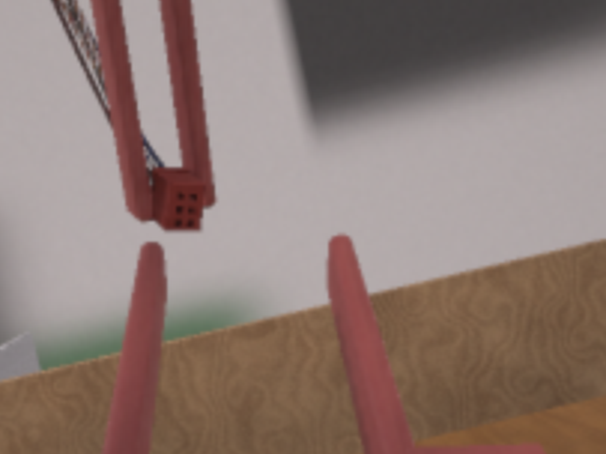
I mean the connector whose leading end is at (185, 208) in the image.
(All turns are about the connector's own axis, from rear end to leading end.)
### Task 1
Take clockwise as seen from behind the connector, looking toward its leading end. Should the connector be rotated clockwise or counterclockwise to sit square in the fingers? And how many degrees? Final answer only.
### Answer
14 deg clockwise
